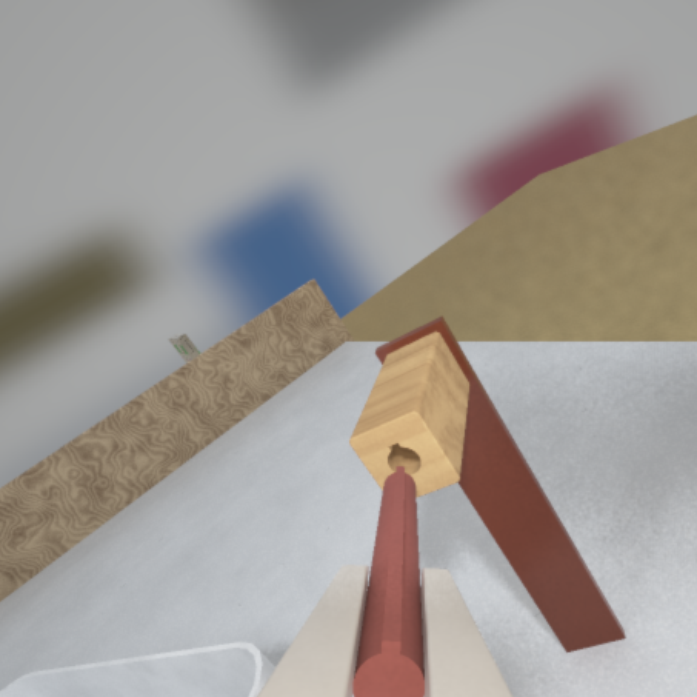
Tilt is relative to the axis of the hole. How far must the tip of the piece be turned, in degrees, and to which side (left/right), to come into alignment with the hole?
3 degrees, right
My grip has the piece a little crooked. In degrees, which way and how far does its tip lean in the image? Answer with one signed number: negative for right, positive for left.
3°
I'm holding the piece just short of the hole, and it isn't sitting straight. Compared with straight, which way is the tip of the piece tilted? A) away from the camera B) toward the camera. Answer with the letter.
A
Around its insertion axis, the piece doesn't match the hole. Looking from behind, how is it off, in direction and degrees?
Clockwise by 32°
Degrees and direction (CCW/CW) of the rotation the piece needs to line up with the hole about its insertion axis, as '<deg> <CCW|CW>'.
32 CCW
